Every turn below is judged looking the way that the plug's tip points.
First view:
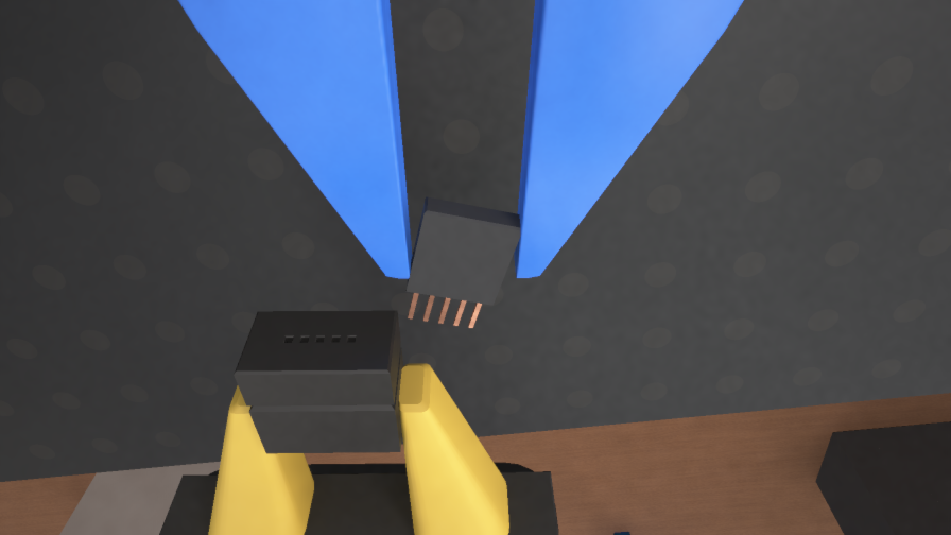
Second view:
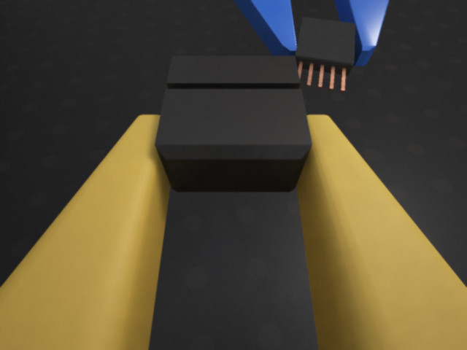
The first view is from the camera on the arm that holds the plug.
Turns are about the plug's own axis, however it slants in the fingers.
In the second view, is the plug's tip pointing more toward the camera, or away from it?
Toward
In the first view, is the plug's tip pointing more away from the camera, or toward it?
Away
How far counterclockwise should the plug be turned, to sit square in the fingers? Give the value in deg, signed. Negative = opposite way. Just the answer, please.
0
